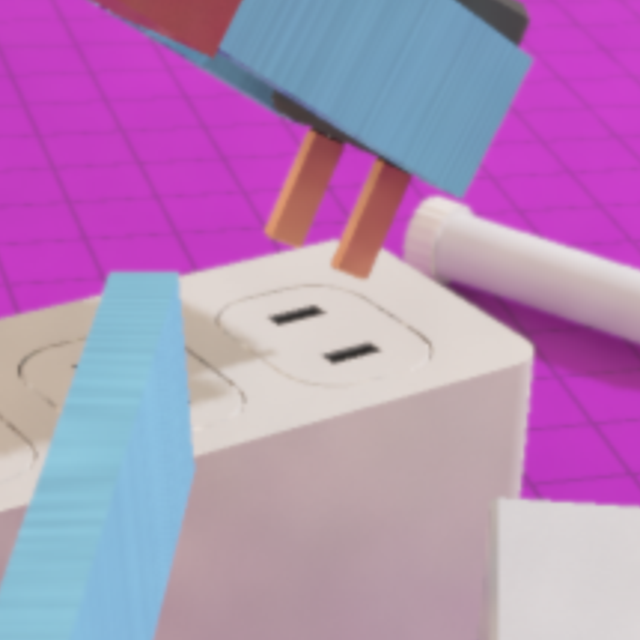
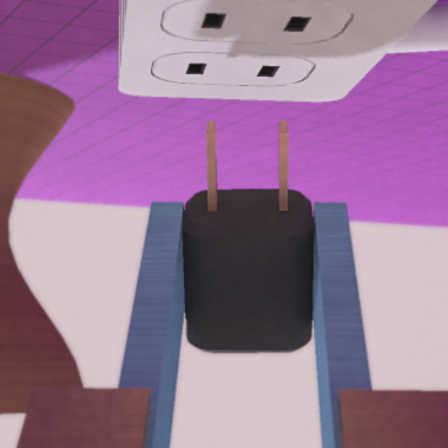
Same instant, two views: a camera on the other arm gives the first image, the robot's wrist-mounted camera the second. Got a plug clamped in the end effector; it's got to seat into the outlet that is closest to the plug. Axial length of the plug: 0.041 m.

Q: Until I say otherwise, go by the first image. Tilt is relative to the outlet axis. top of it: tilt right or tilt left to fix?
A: left
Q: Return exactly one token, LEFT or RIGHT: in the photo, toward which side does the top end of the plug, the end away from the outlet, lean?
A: RIGHT
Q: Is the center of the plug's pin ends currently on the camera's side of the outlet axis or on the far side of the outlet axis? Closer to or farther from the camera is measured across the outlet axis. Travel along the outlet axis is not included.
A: far side
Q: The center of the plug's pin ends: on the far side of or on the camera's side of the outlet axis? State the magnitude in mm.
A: far side, 2.1 mm
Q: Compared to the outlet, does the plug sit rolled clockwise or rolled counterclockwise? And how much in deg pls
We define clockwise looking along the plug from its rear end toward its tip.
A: counterclockwise, 8 degrees
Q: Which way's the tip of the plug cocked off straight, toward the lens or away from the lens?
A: Toward
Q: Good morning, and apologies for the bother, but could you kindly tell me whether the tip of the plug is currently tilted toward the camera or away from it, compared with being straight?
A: Toward
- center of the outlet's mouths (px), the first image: (323, 333)
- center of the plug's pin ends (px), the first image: (314, 258)
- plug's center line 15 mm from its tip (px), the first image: (360, 151)
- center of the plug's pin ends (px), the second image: (247, 125)
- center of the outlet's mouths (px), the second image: (232, 70)
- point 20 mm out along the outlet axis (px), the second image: (231, 183)
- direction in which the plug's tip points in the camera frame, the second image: [-0.02, -0.90, -0.43]
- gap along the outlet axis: 9.8 mm
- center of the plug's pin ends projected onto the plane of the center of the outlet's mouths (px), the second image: (247, 70)
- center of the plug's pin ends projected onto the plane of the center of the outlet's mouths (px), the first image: (311, 326)
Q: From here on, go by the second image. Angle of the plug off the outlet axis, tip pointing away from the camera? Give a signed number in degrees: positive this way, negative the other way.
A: -30
